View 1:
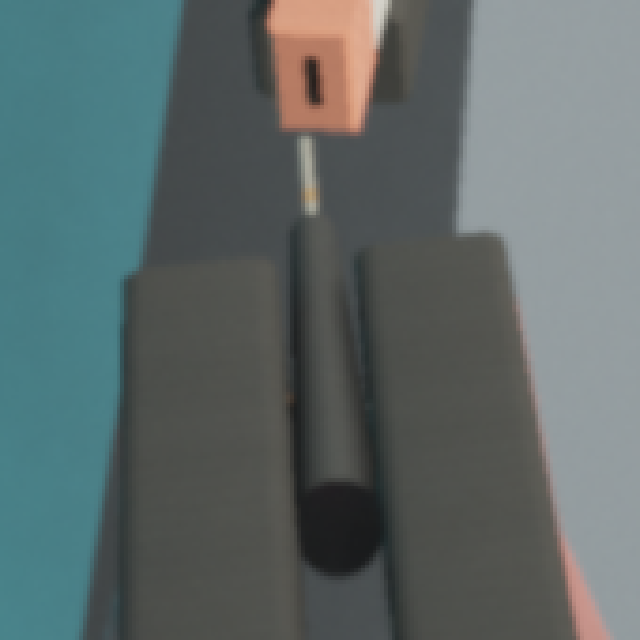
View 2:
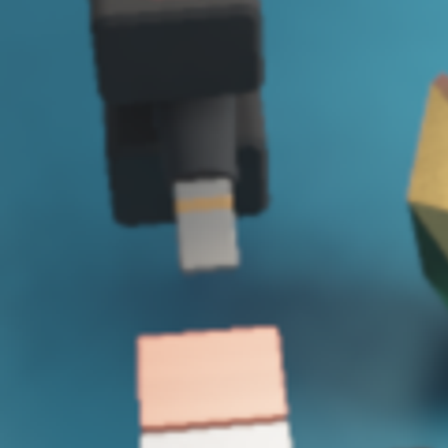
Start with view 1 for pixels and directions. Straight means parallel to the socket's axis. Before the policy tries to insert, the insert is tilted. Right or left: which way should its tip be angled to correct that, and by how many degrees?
Right, 12 degrees

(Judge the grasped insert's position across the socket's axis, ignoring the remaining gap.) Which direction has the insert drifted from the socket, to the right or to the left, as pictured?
It has drifted to the right.

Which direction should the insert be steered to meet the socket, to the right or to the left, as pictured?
It should be steered to the left.
